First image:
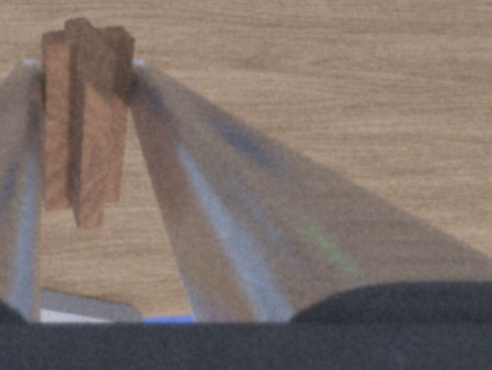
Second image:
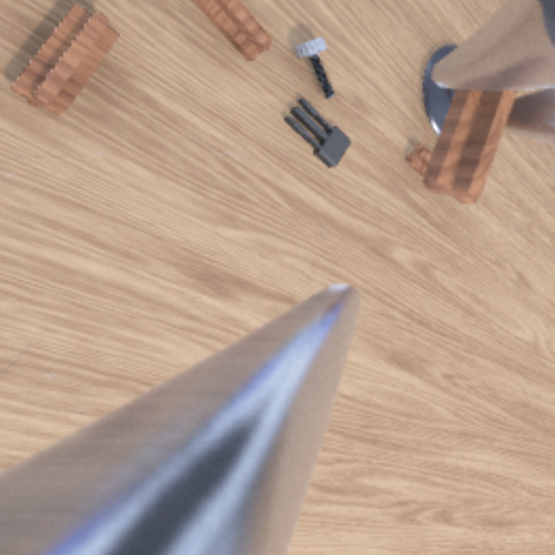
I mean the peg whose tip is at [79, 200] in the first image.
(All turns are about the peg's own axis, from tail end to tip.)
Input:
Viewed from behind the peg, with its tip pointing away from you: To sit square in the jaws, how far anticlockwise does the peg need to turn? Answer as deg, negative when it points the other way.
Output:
-9.9

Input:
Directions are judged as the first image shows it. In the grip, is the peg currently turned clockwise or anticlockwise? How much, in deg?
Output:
anticlockwise, 9.9°

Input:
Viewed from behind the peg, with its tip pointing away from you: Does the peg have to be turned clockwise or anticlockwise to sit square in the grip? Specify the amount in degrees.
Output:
clockwise, 9.9°
